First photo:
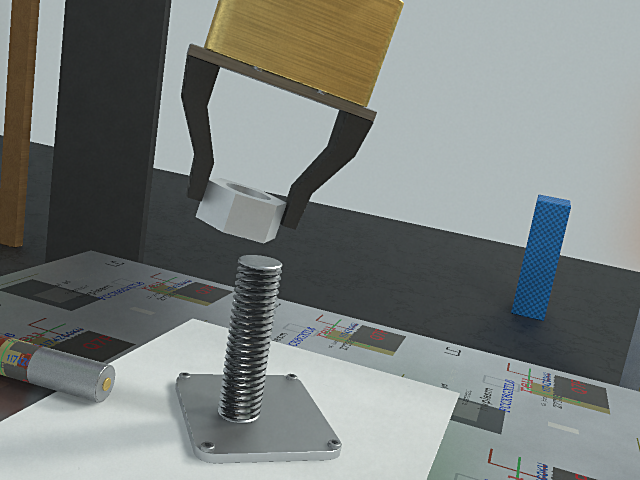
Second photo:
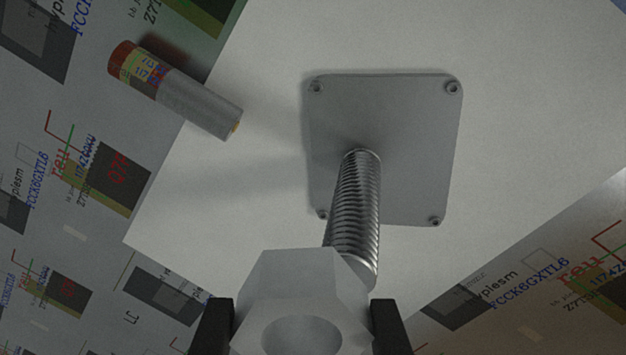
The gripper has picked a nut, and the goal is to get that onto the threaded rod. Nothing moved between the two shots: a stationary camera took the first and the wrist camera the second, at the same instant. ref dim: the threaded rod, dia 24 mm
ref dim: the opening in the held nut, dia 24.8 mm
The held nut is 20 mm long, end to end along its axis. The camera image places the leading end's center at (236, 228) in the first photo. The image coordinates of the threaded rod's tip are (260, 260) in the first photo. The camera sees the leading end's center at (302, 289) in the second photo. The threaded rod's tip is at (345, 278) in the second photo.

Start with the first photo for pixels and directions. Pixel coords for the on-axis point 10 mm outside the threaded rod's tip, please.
(263, 242)

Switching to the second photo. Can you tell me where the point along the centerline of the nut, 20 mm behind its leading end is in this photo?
(301, 340)

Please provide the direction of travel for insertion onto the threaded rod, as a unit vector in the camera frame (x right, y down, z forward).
[0.17, -0.52, 0.84]

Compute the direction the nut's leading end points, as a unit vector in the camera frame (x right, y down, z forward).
[-0.01, -0.54, 0.84]

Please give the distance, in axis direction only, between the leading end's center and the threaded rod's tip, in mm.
15 mm

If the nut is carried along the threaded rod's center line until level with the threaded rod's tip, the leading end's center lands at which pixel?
(309, 260)

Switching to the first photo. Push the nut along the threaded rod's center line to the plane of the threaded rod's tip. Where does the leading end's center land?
(232, 254)

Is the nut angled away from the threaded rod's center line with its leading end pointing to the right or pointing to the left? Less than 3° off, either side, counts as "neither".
left

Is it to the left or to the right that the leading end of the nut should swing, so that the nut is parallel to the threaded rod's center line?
right

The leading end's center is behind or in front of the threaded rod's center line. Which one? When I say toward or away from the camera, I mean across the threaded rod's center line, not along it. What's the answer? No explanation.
behind

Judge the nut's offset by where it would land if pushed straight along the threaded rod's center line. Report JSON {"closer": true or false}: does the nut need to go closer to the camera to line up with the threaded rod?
{"closer": true}

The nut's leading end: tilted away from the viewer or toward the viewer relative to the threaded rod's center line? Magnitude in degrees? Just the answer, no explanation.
toward, 2°

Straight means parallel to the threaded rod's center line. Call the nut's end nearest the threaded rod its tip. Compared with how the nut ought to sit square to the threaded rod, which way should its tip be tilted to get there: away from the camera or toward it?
Away from the camera

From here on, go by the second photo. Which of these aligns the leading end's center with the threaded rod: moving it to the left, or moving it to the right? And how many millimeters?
right, 15 mm

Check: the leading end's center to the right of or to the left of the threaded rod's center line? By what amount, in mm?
left, 15 mm

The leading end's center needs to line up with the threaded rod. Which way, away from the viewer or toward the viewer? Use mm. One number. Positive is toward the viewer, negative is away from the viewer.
-6
